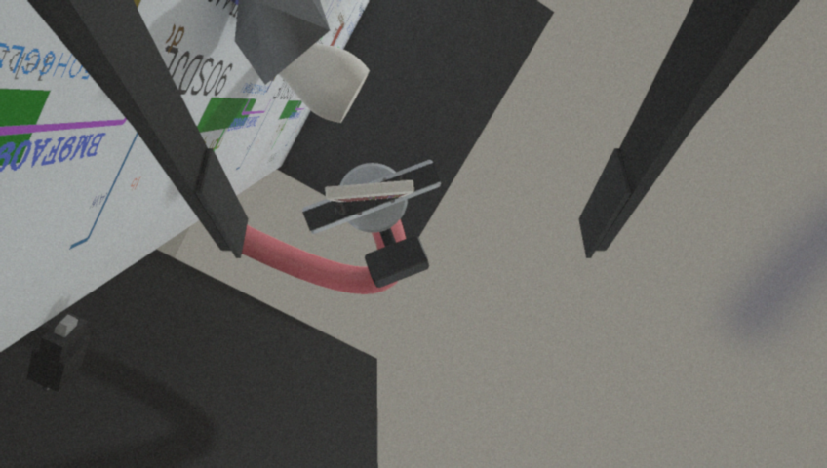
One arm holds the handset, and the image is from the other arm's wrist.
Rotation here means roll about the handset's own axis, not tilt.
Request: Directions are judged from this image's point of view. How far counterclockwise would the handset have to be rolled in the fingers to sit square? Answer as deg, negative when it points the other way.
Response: +16
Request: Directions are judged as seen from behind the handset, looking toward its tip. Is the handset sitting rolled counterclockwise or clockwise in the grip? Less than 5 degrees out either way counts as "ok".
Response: counterclockwise
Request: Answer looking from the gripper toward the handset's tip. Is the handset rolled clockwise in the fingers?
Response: no
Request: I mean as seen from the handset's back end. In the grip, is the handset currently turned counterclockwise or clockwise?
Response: counterclockwise
